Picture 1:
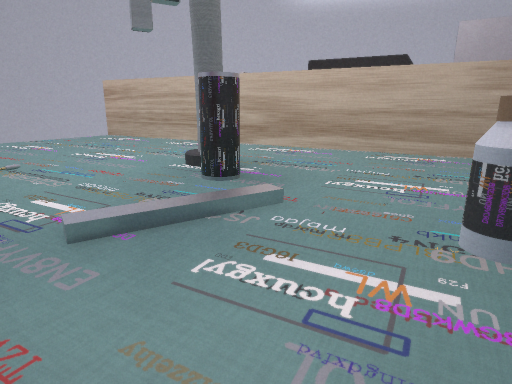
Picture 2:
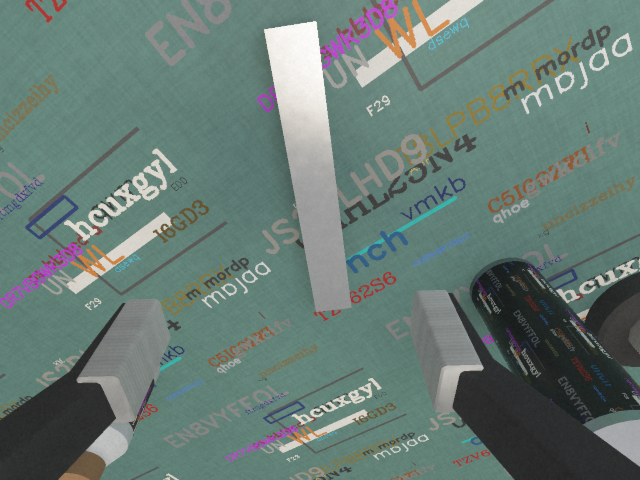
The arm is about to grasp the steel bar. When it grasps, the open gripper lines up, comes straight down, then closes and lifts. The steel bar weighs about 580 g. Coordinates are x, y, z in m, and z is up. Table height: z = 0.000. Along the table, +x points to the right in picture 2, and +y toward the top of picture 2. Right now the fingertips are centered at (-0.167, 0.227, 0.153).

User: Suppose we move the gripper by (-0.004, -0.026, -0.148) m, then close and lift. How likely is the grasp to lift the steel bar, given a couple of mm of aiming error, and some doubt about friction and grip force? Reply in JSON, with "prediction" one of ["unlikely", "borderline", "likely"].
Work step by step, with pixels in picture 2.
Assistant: Open fingertips: (240, 196) and (351, 193)
Their height above the table: 0.006 m
Way in: clear.
The fingers overlap it by 0.009 m from their tips.
Width at the pads: 0.026 m
Once gripped, the pads press on it head-on.
Weight: about 580 g
Center of mass: (316, 190), 0.003 m horizontally from the middle of where it's gripped
The pads can hold that.
Answer: {"prediction": "likely"}

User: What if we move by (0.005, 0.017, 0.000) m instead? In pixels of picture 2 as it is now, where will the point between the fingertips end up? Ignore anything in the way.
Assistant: (305, 268)

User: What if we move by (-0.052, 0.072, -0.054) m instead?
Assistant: (126, 33)

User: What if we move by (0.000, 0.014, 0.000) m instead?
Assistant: (286, 277)

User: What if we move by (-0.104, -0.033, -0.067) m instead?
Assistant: (85, 276)
